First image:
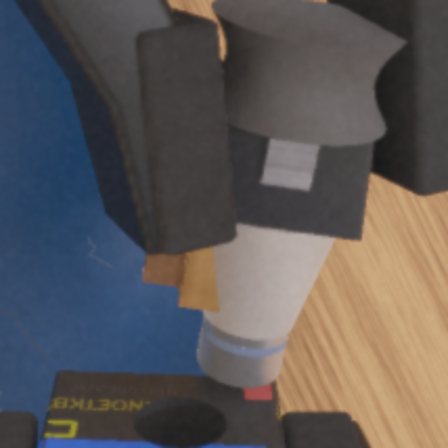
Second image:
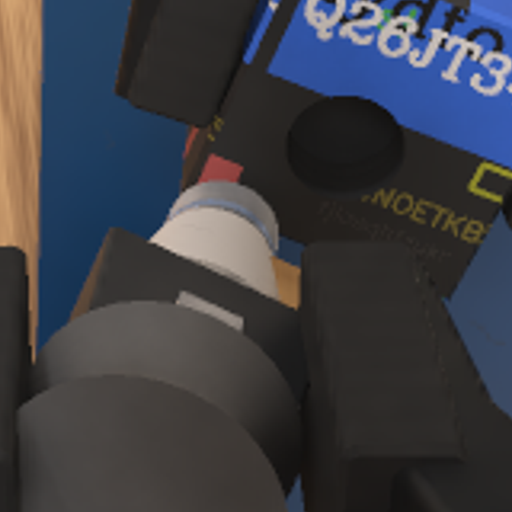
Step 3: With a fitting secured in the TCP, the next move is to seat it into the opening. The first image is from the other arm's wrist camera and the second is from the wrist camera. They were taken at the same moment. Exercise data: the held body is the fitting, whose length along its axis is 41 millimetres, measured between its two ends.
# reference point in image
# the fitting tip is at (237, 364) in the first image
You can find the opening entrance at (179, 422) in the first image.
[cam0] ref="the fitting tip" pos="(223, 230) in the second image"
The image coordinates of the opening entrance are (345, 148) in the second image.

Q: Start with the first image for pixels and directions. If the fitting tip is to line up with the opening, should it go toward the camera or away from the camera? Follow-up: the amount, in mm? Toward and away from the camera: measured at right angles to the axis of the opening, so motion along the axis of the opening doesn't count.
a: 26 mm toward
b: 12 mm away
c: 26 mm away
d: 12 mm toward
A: d
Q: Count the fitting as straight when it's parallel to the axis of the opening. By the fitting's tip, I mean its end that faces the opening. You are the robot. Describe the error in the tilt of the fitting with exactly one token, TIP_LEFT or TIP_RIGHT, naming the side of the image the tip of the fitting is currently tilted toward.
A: TIP_LEFT
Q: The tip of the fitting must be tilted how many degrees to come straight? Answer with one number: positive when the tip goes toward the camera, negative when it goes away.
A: +2°
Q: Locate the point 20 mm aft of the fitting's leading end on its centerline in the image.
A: (269, 211)
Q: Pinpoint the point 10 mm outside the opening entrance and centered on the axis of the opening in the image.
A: (181, 341)
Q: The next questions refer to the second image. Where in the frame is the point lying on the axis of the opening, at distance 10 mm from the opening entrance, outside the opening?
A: (349, 207)
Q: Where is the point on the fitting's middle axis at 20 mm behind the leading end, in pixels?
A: (187, 344)
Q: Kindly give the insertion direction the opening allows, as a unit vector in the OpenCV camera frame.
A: [0.11, -0.37, 0.92]
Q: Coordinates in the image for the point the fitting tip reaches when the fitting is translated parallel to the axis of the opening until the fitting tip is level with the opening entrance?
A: (223, 225)
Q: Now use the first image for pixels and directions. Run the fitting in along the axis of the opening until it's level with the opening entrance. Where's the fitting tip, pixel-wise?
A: (237, 370)
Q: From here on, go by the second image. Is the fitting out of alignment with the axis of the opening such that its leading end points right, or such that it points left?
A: Right
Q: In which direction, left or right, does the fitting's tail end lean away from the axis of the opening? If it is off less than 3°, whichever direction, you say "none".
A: Left
